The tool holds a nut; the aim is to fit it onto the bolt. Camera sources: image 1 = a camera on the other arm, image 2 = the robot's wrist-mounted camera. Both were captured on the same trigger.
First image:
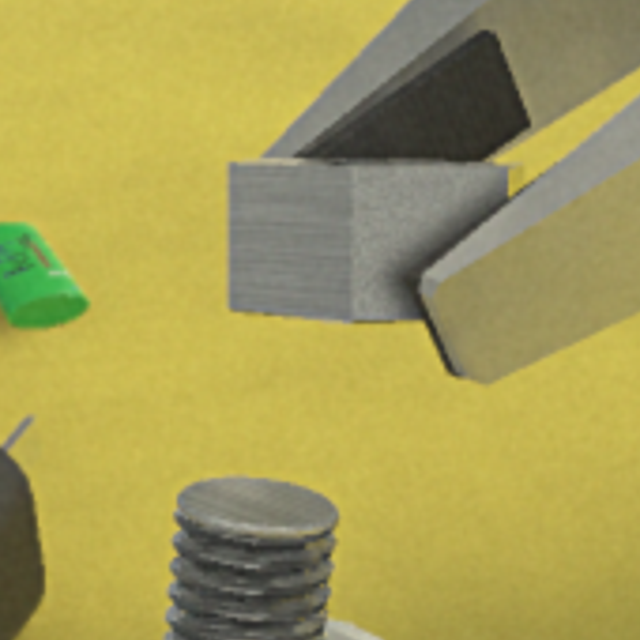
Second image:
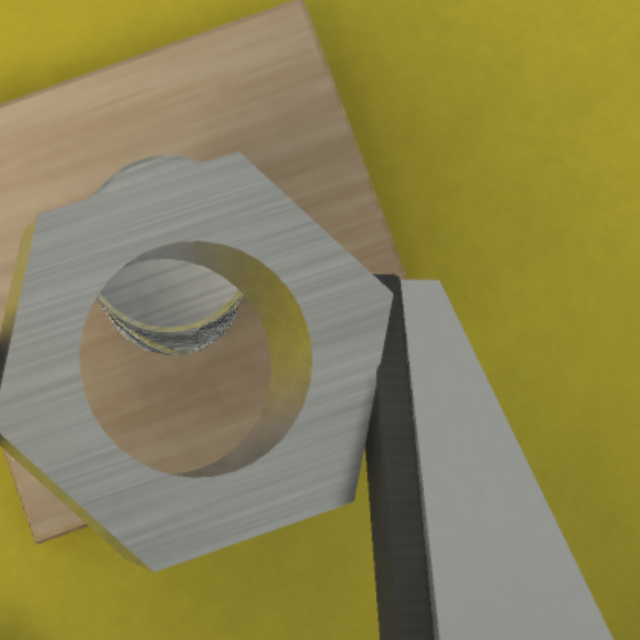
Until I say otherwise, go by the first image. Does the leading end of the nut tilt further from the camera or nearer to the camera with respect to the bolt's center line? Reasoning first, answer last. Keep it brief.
Leading end at (378, 309)
10 mm back along its center line: (380, 202)
If it were straight, that would be at (390, 204)
The difference has a component of 2.7 px further from the camera
At about 1.98 px/mm, that's 2.7 / 1.98 = 1.4 mm
Its tail end leans asin(1.4 / 10) = 8° that way, so its leading end points nearer to the camera
Answer: nearer
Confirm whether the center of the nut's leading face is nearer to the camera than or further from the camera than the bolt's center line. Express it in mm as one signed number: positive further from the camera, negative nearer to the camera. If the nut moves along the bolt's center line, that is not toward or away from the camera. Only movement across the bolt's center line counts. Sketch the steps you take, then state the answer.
Leading end at (378, 309), bolt at (258, 500)
Gap along the axis ≈ 18.3 mm
Pushed straight on, it lands at (357, 493)
Its miss has a component of 18.7 px further from the camera
Scale that way ≈ 3.19 px/mm
Offset = 18.7 / 3.19 = 5.9 mm
Answer: +5.9
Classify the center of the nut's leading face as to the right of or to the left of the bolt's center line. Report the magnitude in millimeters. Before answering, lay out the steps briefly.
Leading end at (378, 309), bolt at (258, 500)
Gap along the axis ≈ 18.3 mm
Pushed straight on, it lands at (357, 493)
Its miss has a component of 97.6 px to the right
Scale that way ≈ 10.42 px/mm
Offset = 97.6 / 10.42 = 9.4 mm
Answer: right, 9.4 mm
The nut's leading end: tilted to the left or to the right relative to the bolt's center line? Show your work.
Leading end at (378, 309)
10 mm back along its center line: (380, 202)
If it were straight, that would be at (390, 204)
The difference has a component of 10.6 px to the left
At about 10.71 px/mm, that's 10.6 / 10.71 = 1.0 mm
Its tail end leans asin(1.0 / 10) = 6° that way, so its leading end points to the right
Answer: right
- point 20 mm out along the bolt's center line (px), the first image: (279, 294)
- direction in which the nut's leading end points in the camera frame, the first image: [-0.02, 0.98, 0.22]
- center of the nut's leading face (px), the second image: (165, 366)
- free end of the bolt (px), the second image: (168, 242)
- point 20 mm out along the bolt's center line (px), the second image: (165, 218)
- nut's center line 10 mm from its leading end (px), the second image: (188, 360)
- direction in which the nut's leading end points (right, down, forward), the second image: [-0.17, 0.11, 0.98]
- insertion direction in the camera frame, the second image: [0.00, 0.10, 0.99]
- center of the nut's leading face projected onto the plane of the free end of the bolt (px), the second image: (168, 371)
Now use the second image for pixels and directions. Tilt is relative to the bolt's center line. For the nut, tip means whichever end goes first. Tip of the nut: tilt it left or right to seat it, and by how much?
Right by 10°
